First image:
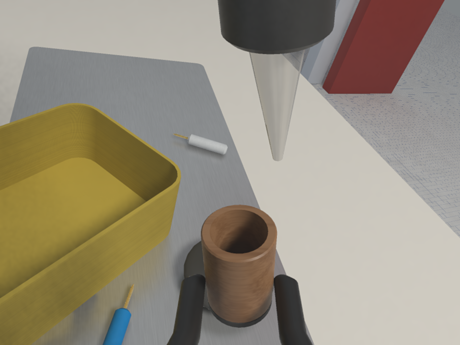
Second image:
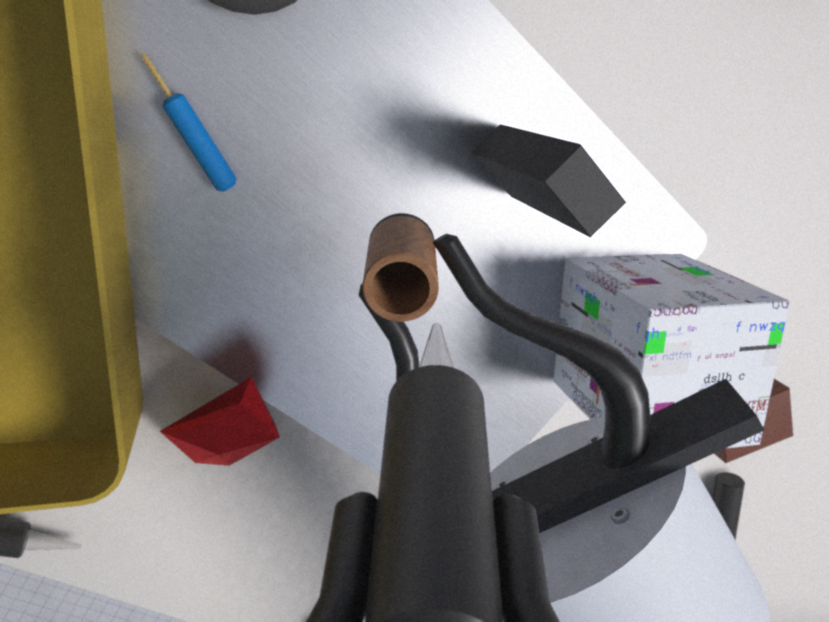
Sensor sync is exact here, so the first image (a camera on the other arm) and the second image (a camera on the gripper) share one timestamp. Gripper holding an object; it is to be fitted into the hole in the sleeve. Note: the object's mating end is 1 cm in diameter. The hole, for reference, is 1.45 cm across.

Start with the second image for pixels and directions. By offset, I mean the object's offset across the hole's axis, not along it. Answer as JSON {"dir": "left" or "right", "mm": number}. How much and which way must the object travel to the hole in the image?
{"dir": "left", "mm": 8.1}
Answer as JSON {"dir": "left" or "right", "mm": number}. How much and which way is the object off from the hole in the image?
{"dir": "right", "mm": 8.1}
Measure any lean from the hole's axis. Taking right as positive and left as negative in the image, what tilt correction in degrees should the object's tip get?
-2.1°
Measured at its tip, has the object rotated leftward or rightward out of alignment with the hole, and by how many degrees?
Rightward, 2.1°
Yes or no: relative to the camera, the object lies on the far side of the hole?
No
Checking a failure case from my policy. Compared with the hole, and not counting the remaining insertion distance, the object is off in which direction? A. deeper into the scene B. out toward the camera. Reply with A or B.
B
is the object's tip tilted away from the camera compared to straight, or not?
no
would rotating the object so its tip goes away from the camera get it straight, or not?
yes
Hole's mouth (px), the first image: [238, 230]
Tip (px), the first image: [277, 158]
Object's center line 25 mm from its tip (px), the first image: [276, 37]
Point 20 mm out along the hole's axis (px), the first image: [237, 167]
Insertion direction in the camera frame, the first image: [0.02, 0.77, 0.64]
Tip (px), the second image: [436, 326]
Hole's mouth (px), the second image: [400, 288]
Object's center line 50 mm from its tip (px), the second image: [434, 498]
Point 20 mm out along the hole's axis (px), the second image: [399, 327]
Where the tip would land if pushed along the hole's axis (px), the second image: [433, 279]
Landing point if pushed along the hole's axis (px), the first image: [272, 237]
